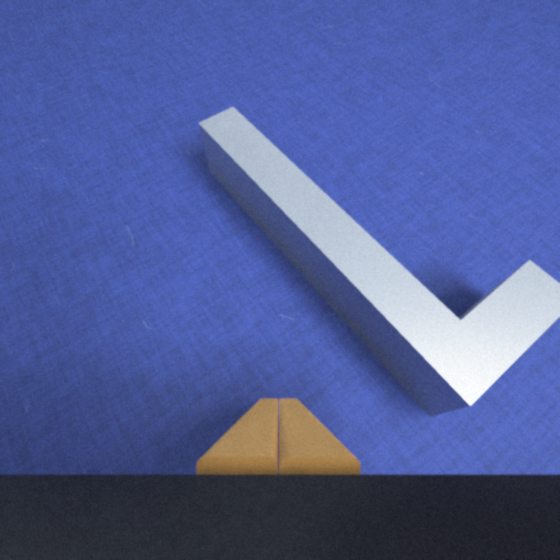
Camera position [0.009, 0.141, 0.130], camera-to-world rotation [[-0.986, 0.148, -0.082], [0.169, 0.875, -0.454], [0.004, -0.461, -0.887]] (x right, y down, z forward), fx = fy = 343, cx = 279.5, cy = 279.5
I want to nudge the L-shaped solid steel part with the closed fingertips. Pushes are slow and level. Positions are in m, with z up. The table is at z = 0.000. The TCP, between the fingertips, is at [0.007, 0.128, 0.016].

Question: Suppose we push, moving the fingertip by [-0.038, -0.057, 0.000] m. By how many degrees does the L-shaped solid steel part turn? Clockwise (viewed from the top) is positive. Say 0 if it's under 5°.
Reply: 0

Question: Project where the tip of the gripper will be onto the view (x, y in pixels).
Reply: [349, 244]
